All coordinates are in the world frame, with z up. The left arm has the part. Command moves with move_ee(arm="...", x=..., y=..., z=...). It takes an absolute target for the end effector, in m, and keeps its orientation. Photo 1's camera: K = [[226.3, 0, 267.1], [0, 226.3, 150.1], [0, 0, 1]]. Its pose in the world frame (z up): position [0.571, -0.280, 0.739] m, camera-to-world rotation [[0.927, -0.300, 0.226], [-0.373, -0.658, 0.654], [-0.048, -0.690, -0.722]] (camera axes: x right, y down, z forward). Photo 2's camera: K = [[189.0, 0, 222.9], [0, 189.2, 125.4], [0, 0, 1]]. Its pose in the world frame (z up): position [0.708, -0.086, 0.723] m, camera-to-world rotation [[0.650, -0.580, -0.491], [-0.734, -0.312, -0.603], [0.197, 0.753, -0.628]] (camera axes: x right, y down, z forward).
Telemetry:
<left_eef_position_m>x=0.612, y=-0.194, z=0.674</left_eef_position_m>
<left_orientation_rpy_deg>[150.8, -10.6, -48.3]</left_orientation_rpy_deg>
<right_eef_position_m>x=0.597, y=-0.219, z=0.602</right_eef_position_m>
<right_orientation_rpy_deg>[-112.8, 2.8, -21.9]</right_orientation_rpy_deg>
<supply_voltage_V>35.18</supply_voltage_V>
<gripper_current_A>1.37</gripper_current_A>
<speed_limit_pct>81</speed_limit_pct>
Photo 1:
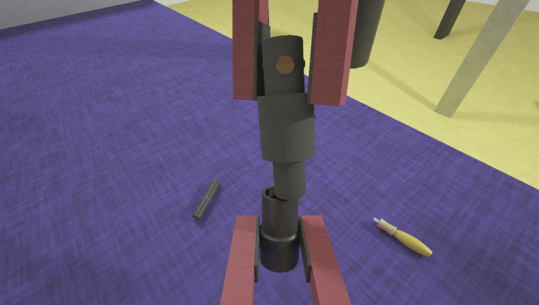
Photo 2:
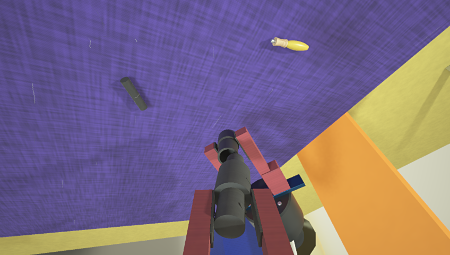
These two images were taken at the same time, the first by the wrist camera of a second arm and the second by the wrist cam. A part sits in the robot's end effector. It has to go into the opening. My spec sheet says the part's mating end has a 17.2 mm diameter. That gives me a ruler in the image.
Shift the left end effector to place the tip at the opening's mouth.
move_ee(arm="left", x=0.608, y=-0.189, z=0.670)

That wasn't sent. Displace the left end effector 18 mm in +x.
move_ee(arm="left", x=0.630, y=-0.194, z=0.674)
